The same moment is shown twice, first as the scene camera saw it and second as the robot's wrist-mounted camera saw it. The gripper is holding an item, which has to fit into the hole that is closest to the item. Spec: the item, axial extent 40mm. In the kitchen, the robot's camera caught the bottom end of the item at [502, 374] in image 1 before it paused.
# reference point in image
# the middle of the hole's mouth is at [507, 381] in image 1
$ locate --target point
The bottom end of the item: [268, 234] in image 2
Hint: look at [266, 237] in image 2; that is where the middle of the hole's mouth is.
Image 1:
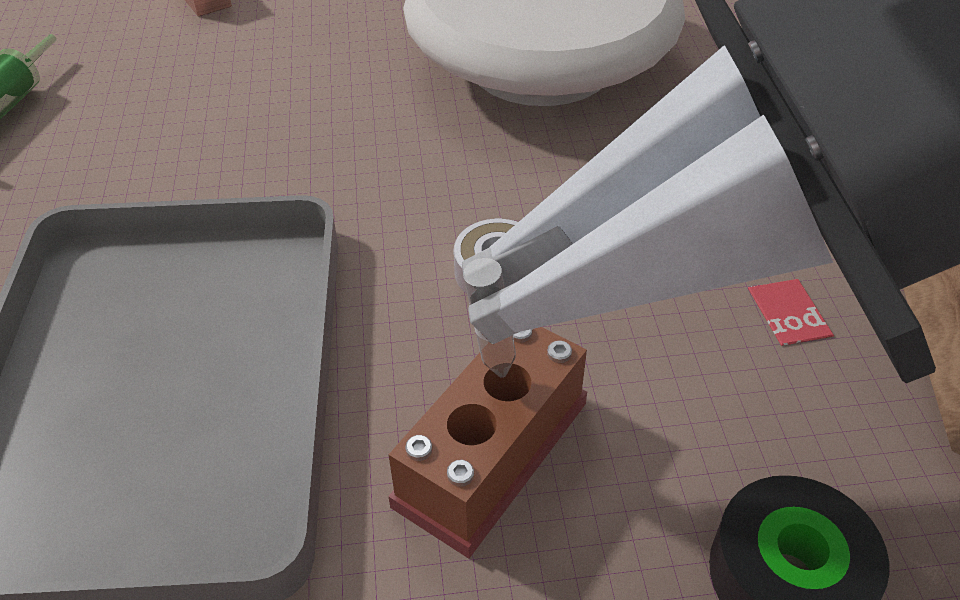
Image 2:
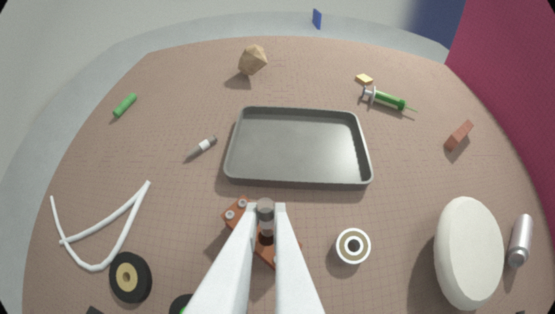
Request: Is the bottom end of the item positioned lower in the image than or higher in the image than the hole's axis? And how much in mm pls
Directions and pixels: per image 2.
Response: Higher, 1.2 mm
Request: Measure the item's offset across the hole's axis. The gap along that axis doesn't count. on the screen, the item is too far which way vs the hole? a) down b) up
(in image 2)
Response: b
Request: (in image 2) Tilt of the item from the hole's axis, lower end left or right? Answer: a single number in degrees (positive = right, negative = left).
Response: 0
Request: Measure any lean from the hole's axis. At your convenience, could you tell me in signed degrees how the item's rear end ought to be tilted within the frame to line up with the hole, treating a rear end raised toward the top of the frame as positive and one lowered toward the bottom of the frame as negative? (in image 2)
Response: -7°
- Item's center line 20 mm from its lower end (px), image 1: [492, 326]
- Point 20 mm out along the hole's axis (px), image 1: [508, 333]
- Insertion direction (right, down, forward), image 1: [0.01, 0.69, 0.73]
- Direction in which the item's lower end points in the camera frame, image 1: [0.14, 0.66, 0.73]
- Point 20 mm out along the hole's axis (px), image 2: [265, 229]
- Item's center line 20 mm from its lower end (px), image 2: [267, 222]
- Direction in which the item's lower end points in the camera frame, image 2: [0.00, 0.70, 0.71]
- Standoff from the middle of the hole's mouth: 2.1 mm
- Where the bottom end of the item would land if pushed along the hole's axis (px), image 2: [268, 235]
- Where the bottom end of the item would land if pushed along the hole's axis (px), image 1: [502, 379]
